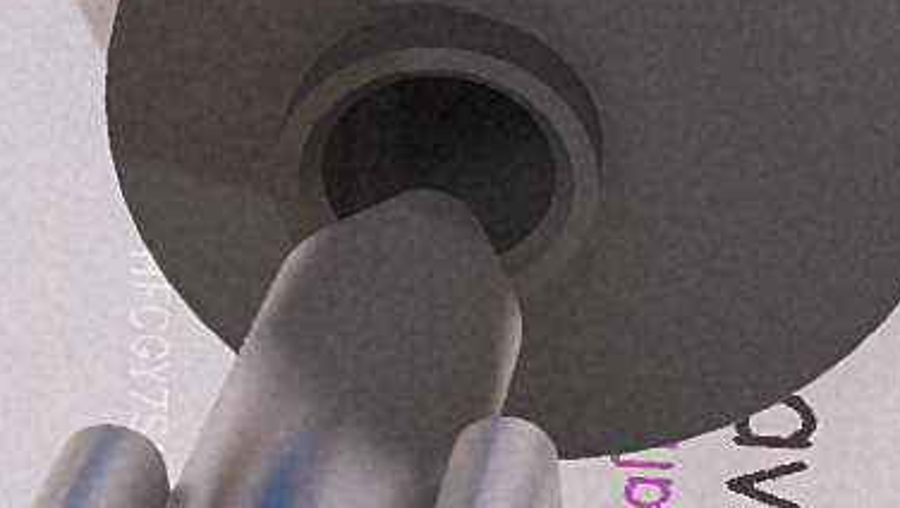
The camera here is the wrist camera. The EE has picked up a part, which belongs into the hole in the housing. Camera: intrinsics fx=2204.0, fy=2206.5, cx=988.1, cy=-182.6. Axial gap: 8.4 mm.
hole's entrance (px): [437, 184]
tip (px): [428, 236]
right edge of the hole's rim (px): [553, 203]
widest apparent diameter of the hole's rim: 237 px
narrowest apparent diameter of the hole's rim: 192 px
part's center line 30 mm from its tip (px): [346, 449]
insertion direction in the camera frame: [-0.11, -0.43, 0.90]
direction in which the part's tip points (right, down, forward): [-0.02, -0.39, 0.92]
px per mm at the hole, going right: 10.7
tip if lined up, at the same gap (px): [426, 237]
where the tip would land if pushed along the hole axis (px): [439, 184]
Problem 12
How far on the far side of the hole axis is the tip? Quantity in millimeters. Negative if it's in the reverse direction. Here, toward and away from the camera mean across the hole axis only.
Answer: 0.0
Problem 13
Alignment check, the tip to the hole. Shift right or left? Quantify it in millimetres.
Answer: left, 0.2 mm
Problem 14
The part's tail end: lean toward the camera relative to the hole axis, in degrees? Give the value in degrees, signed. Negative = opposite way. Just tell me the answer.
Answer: +1
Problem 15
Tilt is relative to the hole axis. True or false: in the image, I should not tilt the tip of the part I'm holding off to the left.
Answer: False
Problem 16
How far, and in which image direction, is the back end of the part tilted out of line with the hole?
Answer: 6° to the left
